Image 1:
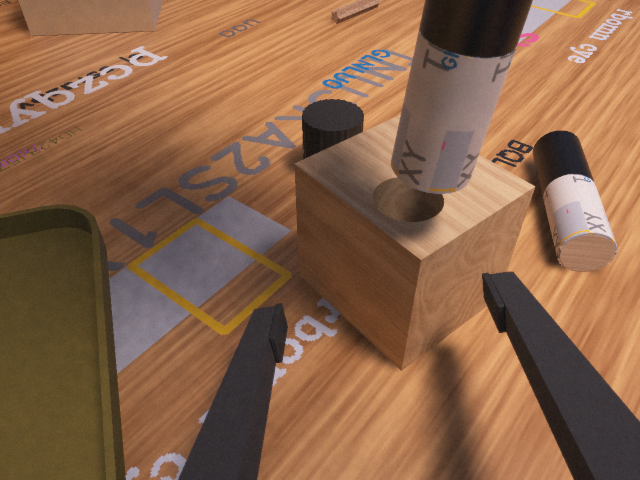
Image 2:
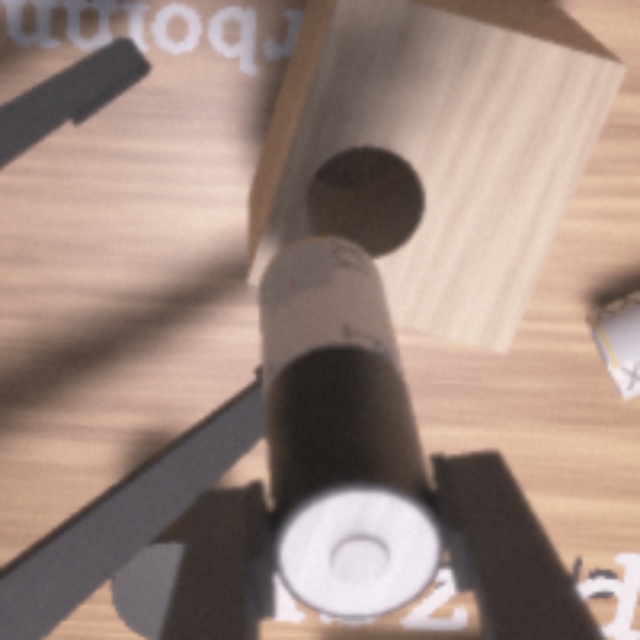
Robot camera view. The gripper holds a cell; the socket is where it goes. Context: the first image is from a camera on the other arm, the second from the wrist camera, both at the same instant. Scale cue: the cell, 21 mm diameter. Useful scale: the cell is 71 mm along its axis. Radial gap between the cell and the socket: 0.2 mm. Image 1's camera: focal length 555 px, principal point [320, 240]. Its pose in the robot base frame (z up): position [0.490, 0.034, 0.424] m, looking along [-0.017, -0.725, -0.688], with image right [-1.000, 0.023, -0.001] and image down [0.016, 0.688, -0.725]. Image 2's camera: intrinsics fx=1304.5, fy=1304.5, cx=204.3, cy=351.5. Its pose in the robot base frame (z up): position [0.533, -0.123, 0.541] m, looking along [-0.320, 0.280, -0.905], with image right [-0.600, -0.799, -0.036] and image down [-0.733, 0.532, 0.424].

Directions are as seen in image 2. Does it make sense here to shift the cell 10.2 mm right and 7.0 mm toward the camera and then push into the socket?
No. Swing the cell's tail end 5° toward the camera, pivoting on its leading end. Then make that move, and guide it straight in.
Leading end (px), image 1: [430, 168]
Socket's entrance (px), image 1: [408, 198]
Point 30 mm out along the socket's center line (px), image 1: [420, 110]
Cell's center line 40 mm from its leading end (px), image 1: [472, 17]
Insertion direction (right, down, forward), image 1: [0.00, 0.73, 0.69]
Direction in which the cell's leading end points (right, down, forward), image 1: [-0.08, 0.70, 0.70]
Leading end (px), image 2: [320, 292]
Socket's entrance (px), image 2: [365, 204]
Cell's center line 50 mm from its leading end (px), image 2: [345, 461]
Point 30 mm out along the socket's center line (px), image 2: [379, 265]
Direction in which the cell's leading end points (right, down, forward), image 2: [0.01, -0.50, 0.87]
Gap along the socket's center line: 19.9 mm
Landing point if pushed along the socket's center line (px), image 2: [315, 250]
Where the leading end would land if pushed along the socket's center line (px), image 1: [421, 225]
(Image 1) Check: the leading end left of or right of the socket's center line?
Right
